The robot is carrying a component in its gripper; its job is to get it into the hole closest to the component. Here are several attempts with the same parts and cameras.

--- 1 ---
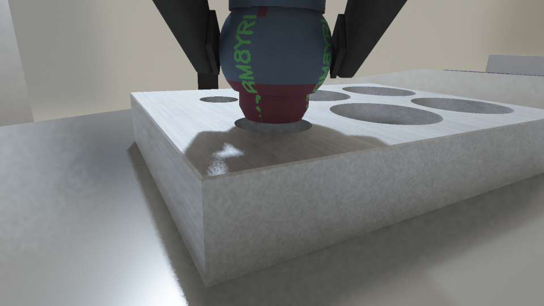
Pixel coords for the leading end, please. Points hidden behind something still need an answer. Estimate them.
(273, 117)

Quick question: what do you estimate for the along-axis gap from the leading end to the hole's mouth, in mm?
2.3

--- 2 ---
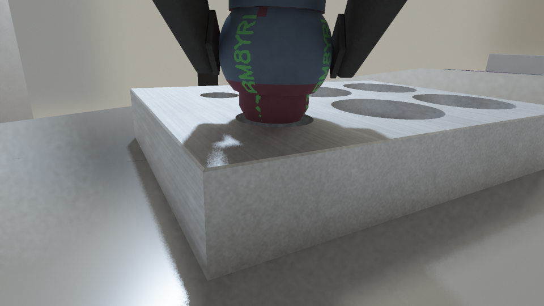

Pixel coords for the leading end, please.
(273, 117)

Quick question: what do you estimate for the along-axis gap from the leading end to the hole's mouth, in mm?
0.2

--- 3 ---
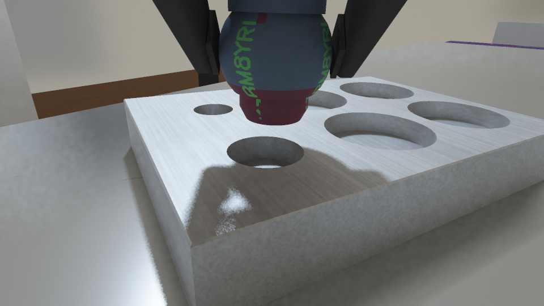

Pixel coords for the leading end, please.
(273, 116)

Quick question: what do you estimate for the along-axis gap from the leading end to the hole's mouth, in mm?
11.4

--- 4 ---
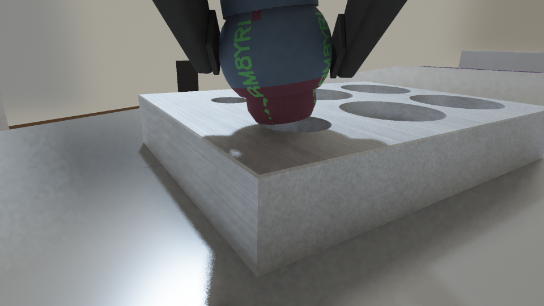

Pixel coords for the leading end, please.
(283, 116)

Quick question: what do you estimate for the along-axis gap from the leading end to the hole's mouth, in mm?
3.6

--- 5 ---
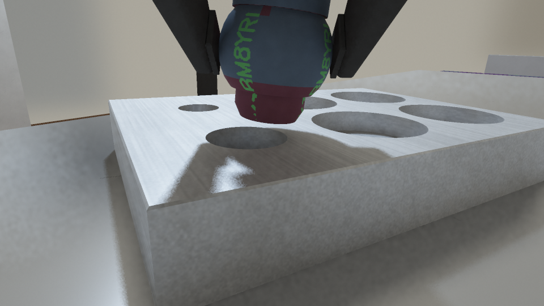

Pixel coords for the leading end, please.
(268, 116)

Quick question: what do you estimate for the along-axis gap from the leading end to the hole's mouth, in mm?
5.7

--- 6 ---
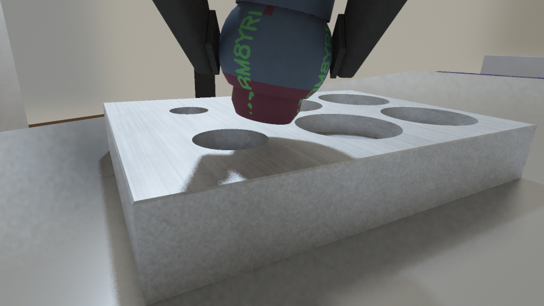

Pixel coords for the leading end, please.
(263, 116)

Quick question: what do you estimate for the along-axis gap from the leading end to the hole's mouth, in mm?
8.9

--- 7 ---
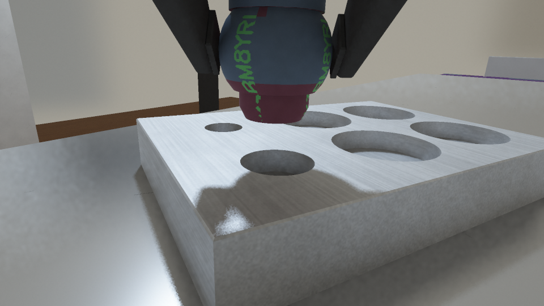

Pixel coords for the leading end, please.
(273, 117)

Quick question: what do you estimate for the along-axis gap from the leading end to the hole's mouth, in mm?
17.2

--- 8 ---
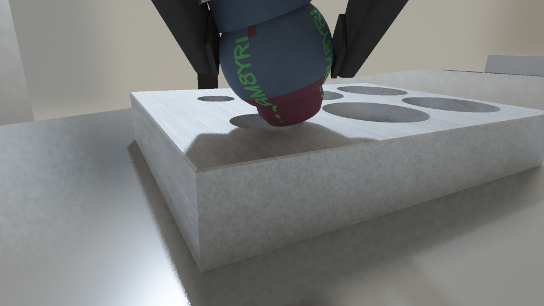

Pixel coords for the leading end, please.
(293, 113)

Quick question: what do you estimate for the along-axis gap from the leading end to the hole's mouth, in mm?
4.0
